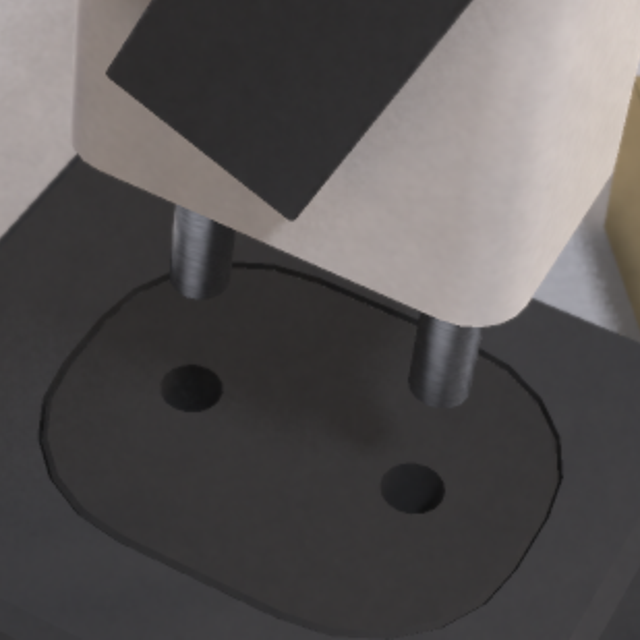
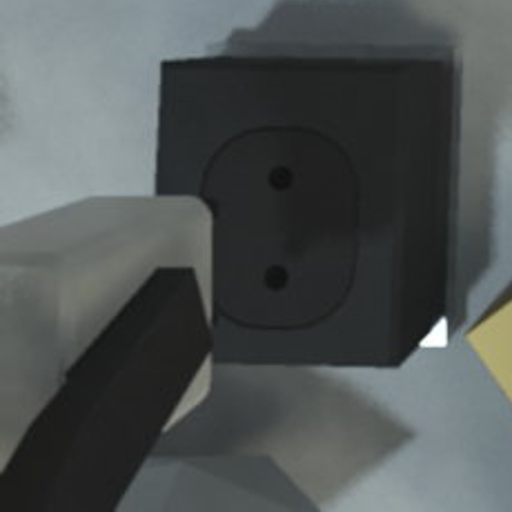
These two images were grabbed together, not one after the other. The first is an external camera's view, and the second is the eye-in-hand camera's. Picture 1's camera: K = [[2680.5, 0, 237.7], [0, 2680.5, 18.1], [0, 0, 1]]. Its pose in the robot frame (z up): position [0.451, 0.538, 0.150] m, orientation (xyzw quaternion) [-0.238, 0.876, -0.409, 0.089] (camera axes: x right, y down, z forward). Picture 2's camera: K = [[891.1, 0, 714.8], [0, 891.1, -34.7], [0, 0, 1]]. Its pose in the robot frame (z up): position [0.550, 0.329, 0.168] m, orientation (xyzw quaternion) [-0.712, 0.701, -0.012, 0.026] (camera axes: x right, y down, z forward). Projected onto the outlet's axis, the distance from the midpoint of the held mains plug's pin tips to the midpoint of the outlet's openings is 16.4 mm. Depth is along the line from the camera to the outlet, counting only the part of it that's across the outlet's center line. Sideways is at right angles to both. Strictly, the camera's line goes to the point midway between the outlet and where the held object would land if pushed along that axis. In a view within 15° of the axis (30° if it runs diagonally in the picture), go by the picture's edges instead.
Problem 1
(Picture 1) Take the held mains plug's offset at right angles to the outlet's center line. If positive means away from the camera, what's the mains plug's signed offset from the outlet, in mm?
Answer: -4.6 mm

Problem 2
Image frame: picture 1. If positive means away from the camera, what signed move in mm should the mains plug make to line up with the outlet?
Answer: +4.6 mm

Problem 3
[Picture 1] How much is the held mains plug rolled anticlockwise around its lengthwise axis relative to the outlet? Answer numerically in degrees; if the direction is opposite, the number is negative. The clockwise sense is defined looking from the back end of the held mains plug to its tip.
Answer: +1

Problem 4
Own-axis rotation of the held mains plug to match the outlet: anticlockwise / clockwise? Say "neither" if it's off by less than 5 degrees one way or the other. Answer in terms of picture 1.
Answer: neither

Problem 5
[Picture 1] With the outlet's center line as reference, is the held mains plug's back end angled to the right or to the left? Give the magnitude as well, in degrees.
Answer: right, 2 degrees

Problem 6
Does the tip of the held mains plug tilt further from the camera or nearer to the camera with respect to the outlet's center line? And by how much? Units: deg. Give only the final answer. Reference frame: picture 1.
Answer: 0 degrees
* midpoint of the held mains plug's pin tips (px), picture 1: (317, 334)
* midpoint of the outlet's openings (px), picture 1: (300, 437)
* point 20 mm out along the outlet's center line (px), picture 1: (315, 251)
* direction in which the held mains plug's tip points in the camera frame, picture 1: [-0.08, 0.76, 0.65]
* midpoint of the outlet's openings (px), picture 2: (278, 227)
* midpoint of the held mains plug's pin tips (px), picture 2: (208, 263)
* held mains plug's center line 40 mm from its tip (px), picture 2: (33, 359)
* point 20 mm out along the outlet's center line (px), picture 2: (218, 255)
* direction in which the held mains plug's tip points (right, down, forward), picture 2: [0.00, 0.02, 1.00]
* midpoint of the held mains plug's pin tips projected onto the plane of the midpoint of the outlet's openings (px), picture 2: (257, 240)
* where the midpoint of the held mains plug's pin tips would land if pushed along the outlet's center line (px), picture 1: (304, 485)

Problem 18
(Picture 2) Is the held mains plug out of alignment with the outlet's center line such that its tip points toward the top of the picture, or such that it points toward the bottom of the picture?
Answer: up

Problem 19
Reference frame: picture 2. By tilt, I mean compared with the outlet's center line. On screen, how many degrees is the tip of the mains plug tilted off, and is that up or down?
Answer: 2°, up
